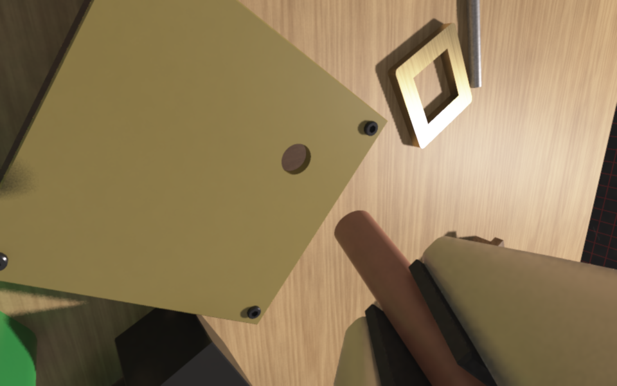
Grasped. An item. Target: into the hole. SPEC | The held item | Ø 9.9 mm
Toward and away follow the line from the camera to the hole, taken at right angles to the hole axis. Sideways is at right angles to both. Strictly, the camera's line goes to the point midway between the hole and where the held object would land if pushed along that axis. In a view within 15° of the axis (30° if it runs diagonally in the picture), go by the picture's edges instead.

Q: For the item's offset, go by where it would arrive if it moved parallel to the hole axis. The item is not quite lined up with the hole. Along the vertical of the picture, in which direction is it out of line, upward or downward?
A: Downward
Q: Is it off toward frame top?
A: No
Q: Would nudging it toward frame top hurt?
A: No
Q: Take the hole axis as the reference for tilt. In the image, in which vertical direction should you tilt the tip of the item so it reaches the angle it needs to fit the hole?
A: Down
